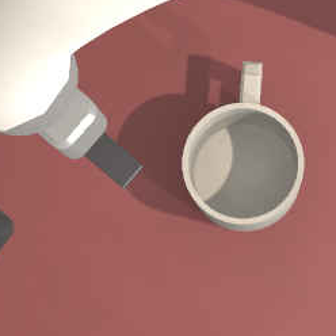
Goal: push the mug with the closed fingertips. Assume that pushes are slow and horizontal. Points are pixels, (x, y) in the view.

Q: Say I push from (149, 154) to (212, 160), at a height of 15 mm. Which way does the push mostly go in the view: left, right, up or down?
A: right

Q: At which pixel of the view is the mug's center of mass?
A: (245, 161)

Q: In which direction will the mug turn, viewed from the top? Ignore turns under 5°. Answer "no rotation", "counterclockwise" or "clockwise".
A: no rotation
